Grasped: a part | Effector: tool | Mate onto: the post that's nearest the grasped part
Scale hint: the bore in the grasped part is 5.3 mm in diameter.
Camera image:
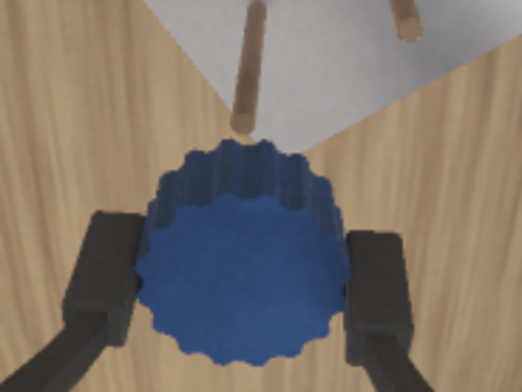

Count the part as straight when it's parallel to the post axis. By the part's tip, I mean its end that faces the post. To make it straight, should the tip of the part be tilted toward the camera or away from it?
The tip should be tilted 4° toward the camera.
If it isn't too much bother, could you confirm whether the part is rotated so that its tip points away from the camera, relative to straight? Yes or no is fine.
Yes
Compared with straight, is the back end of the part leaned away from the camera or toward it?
Toward the camera
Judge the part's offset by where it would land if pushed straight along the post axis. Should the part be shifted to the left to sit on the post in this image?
Yes
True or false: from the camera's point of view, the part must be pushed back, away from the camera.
False
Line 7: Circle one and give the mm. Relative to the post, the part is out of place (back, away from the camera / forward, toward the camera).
Back, away from the camera, 2 mm
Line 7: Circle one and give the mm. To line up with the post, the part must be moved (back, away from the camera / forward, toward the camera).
Forward, toward the camera, 2 mm
